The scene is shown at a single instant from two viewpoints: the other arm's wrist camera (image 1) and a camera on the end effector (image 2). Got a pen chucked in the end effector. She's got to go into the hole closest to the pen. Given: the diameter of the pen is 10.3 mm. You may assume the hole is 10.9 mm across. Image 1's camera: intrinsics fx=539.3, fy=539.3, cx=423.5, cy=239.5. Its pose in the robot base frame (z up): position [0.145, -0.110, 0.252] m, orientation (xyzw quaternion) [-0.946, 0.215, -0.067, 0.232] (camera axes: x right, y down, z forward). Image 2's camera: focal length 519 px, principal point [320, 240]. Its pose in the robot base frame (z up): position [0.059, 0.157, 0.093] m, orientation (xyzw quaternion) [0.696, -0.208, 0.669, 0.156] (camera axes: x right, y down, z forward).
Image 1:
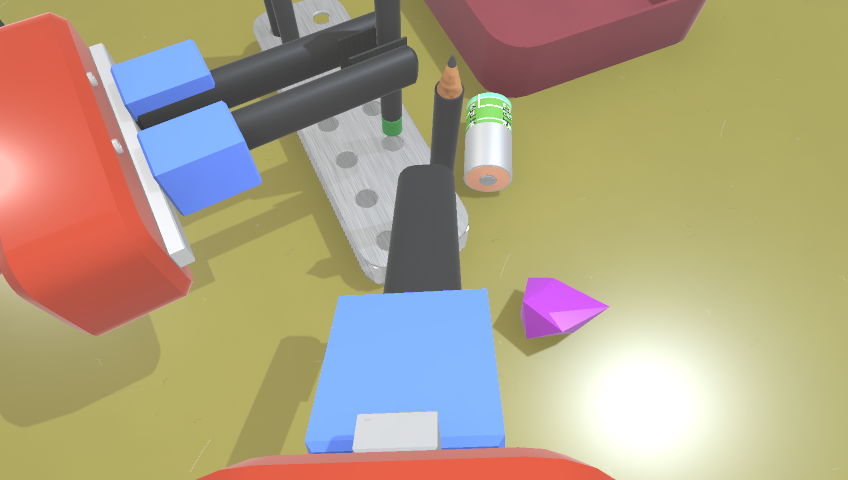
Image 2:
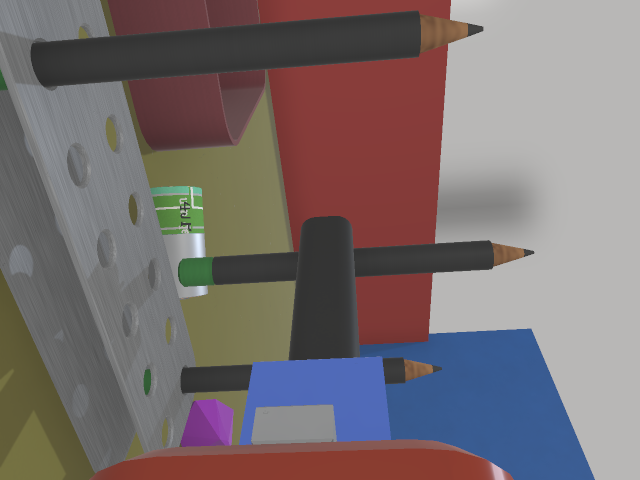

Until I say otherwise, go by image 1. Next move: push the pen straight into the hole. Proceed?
Yes. It's lined up and straight, so push it straight in.
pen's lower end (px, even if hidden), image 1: [392, 130]
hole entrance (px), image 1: [392, 142]
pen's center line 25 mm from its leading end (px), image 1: [391, 96]
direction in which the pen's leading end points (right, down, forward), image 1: [-0.03, 0.47, 0.88]
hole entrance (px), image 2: [154, 274]
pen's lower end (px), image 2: [181, 272]
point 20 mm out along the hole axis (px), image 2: [209, 271]
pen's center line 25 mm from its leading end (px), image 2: [249, 268]
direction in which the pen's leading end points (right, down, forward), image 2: [-1.00, 0.06, 0.06]
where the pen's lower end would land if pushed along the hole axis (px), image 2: [154, 274]
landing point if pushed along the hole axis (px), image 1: [392, 142]
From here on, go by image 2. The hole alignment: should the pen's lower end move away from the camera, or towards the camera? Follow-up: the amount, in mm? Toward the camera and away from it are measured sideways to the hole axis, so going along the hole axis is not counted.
0 mm
